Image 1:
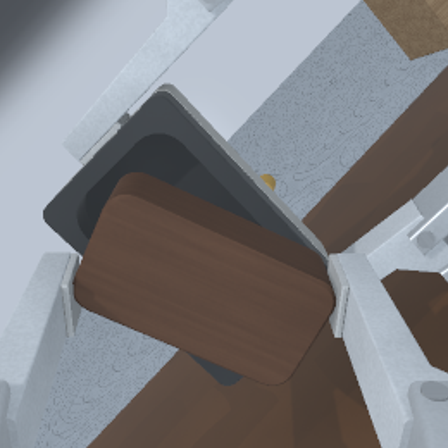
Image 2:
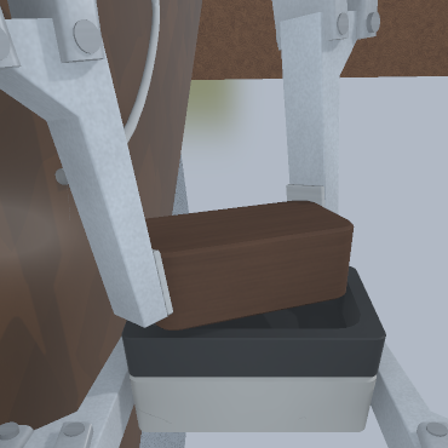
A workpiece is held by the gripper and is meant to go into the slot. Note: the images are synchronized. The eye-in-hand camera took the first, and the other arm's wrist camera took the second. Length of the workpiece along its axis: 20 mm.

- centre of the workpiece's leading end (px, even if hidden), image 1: (205, 262)
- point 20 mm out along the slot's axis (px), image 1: (194, 283)

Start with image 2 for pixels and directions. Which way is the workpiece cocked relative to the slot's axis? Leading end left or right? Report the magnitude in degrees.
1 deg right
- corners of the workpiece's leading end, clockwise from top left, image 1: (127, 167), (327, 259), (274, 347), (86, 265)
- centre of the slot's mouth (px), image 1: (196, 254)
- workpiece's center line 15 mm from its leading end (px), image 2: (242, 242)

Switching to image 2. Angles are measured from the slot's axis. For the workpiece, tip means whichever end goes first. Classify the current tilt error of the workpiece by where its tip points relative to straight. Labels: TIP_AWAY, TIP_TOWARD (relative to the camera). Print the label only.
TIP_TOWARD

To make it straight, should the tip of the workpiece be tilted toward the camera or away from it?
The tip should be tilted 3° away from the camera.
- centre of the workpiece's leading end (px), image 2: (243, 292)
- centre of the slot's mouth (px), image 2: (252, 297)
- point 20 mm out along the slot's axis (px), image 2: (253, 230)
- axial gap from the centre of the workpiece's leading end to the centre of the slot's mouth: 1.8 mm
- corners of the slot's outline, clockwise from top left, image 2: (159, 271), (343, 271), (366, 328), (140, 328)
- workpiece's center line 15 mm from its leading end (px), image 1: (203, 287)
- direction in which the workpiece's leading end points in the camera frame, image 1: [0.05, -0.42, 0.90]

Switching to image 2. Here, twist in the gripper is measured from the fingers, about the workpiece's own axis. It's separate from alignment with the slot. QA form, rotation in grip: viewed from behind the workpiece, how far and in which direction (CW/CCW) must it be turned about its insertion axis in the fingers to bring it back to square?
25° CCW

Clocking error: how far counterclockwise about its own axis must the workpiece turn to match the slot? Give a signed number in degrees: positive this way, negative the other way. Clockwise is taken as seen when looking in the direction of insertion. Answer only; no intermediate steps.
-21

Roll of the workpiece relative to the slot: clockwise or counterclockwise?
counterclockwise
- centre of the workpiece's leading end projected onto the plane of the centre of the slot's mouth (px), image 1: (205, 260)
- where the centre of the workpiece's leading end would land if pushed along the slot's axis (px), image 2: (243, 298)

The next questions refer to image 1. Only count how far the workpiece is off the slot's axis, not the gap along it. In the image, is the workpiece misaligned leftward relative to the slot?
No

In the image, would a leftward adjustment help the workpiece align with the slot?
Yes
